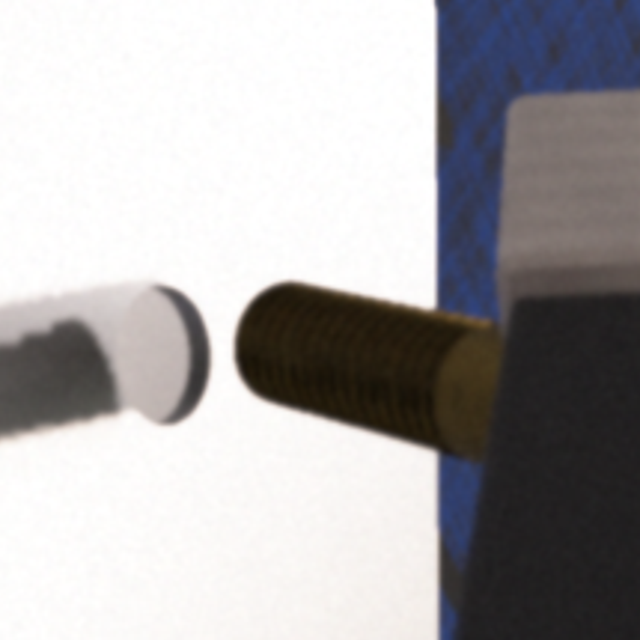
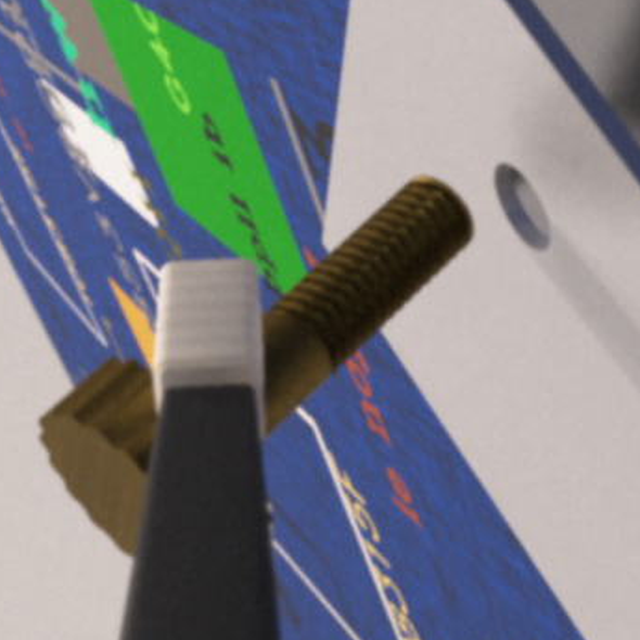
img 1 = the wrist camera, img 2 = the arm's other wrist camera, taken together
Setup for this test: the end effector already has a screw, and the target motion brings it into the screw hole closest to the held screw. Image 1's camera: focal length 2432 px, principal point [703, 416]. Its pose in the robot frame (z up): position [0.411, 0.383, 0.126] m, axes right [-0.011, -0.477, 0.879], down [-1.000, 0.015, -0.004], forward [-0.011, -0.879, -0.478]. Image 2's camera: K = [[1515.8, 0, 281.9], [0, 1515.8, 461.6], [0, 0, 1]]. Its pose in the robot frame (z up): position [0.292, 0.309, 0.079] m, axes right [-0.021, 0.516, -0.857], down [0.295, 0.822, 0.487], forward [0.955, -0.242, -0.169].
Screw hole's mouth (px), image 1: [165, 355]
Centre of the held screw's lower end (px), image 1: [283, 342]
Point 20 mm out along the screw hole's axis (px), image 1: [440, 350]
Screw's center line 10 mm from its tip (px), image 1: [384, 367]
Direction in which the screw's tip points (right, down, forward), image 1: [-0.70, -0.17, 0.70]
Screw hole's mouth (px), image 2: [521, 207]
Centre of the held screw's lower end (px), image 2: [441, 210]
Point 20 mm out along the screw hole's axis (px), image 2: [329, 313]
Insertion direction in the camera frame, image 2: [0.86, -0.49, 0.17]
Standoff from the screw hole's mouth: 6.0 mm
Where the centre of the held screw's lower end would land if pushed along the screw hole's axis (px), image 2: [497, 179]
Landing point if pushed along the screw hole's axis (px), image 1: [205, 343]

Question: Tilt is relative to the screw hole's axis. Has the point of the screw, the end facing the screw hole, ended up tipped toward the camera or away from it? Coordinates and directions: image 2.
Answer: Away from it

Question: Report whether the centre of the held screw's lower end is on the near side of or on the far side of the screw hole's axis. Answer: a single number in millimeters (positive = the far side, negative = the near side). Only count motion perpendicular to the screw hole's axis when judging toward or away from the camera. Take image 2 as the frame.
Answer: +1.9

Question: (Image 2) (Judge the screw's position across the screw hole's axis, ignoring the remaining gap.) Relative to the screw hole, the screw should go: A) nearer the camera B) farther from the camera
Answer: A

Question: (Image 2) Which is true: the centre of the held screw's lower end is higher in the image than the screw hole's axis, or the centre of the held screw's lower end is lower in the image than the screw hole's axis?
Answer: Higher

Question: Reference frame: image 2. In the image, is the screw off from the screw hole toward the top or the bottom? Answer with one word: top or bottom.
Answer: top

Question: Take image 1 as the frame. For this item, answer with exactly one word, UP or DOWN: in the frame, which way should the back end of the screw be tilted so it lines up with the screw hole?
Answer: UP

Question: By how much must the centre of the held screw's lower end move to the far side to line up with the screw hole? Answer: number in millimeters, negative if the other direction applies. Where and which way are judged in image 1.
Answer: -3.7
